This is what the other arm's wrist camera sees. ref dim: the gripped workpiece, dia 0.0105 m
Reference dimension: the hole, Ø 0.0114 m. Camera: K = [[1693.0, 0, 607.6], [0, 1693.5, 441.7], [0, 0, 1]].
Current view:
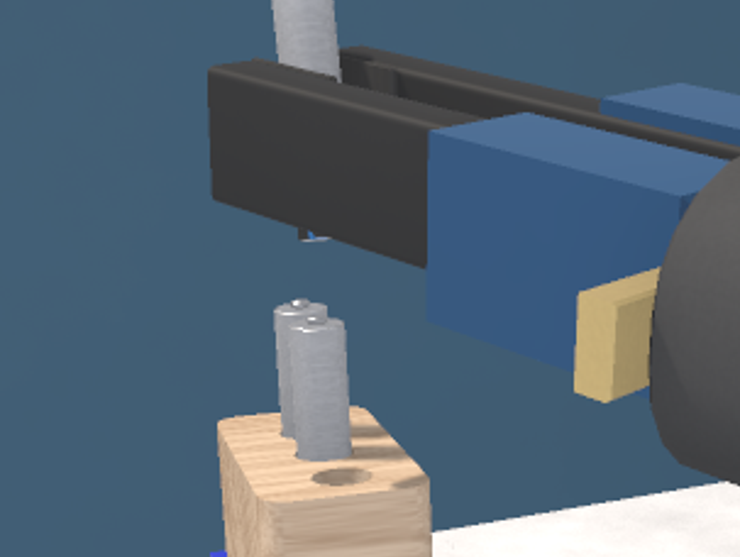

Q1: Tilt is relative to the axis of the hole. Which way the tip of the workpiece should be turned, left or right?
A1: It should be turned to the left.

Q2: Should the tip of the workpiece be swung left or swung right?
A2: It should be swung left.

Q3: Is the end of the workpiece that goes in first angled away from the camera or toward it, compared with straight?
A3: toward

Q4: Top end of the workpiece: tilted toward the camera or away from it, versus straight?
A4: Away

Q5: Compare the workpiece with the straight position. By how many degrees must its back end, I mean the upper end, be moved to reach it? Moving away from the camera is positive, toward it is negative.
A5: -10°
